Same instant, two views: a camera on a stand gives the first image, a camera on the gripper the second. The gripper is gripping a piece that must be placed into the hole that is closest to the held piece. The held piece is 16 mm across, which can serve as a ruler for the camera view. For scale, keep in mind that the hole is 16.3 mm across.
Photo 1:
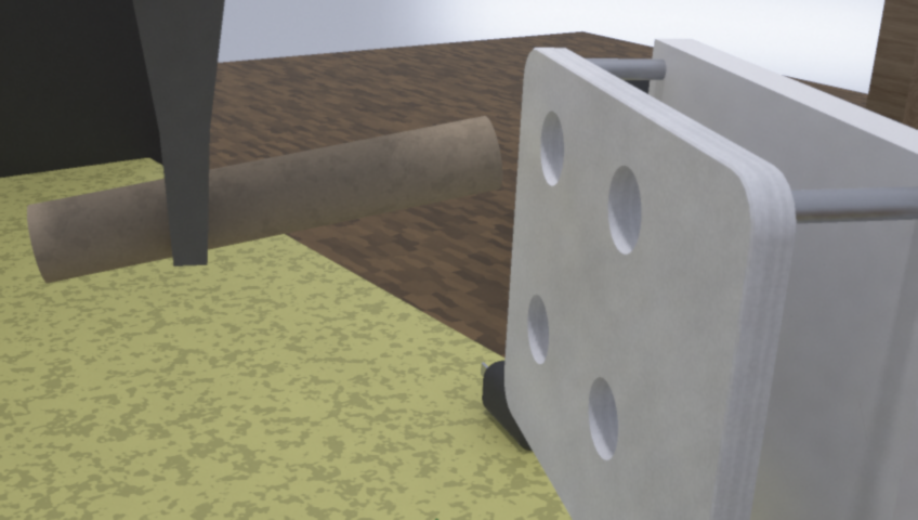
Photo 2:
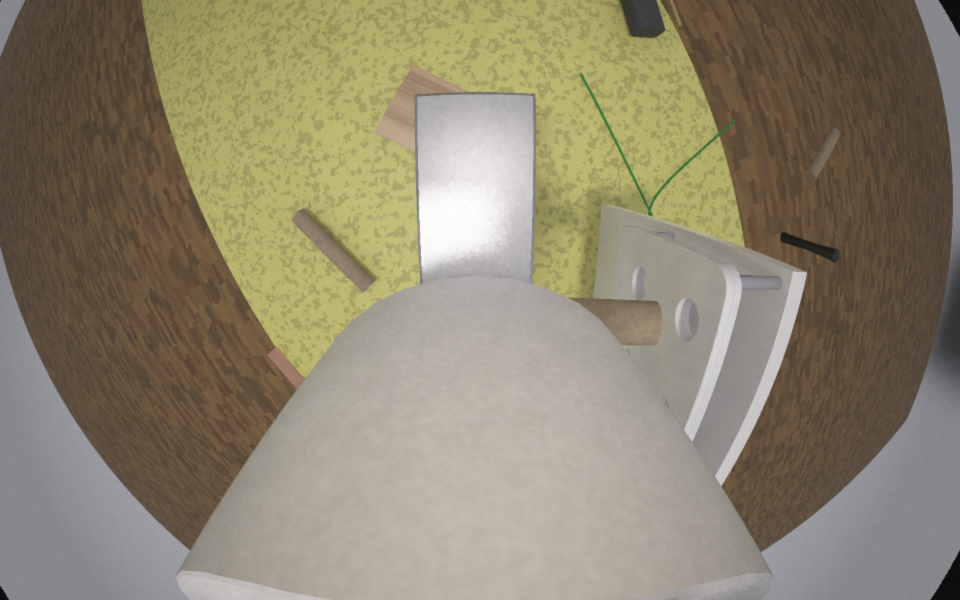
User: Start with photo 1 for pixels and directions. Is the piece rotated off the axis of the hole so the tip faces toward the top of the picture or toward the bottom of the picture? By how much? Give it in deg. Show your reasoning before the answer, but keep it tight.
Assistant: Tip at [491, 152]
50 mm back along its center line: [260, 199]
If it were straight, that would be at [255, 157]
The difference has a component of 42.6 px toward the bottom of the picture
At about 4.89 px/mm, that's 42.6 / 4.89 = 8.7 mm
Its back end leans asin(8.7 / 50) = 10° that way, so its tip points toward the top of the picture
Final answer: up, 10°
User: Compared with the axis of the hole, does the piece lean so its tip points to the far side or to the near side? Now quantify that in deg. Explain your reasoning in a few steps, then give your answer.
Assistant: If it were straight, the piece would be seen about 75° from end-on
It's seen about 77° from end-on
Its back end leans 77 - 75 = 2° to the far side, so its tip points to the near side
Final answer: near side, 2°
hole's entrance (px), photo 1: [551, 148]
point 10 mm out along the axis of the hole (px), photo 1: [507, 149]
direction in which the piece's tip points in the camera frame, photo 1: [0.96, -0.21, 0.19]
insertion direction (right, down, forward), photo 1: [0.97, -0.04, 0.24]
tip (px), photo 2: [654, 323]
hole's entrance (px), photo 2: [686, 319]
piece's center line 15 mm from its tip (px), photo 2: [615, 322]
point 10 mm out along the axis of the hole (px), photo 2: [664, 320]
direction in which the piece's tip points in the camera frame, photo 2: [0.98, 0.04, -0.19]
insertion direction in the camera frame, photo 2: [1.00, 0.00, -0.02]
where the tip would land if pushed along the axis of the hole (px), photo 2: [685, 322]
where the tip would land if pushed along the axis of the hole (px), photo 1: [553, 151]
